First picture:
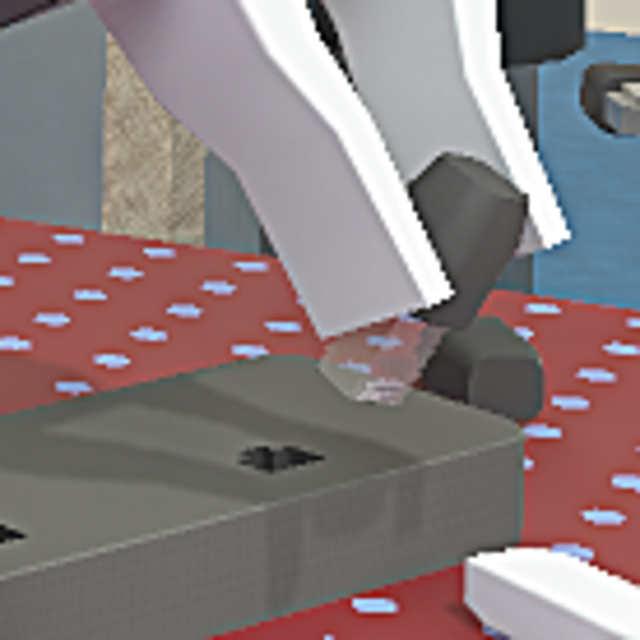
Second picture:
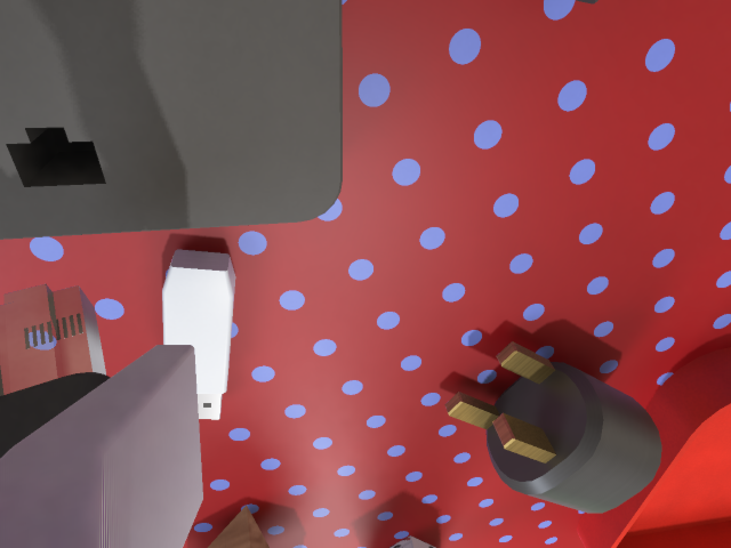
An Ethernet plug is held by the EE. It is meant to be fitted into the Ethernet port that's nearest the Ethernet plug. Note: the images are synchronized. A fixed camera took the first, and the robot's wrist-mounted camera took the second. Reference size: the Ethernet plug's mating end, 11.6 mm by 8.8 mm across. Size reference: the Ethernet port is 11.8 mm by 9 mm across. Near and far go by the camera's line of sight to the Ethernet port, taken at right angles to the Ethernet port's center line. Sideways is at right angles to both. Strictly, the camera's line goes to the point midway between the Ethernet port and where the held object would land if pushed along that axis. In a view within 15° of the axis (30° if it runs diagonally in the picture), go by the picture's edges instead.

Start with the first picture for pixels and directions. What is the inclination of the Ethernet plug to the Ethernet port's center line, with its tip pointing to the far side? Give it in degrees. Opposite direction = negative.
3

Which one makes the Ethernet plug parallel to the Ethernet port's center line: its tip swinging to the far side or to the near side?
Near side

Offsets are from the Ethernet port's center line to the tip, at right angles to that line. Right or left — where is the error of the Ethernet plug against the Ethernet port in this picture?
Right

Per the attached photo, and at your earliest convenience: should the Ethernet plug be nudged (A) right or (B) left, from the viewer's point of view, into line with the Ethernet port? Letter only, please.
B

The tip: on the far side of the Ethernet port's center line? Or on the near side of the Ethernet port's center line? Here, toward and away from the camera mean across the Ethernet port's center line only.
Near side

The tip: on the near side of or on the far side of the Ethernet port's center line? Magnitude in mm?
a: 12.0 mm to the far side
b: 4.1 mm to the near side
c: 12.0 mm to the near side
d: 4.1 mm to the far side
c

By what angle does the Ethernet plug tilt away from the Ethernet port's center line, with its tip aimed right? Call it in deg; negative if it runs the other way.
-28

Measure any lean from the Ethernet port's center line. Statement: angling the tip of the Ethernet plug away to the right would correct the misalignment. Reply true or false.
true
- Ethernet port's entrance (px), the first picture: (279, 459)
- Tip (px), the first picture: (357, 388)
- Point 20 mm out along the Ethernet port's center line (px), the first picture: (283, 321)
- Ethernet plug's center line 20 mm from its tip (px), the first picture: (430, 269)
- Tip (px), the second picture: (42, 307)
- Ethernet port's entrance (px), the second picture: (57, 164)
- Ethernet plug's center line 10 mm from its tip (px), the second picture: (49, 368)
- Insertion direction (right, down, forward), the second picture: [-0.16, -0.57, 0.80]
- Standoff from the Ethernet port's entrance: 14.7 mm
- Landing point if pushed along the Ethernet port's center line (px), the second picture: (76, 252)
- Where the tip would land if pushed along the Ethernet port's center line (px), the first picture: (354, 492)
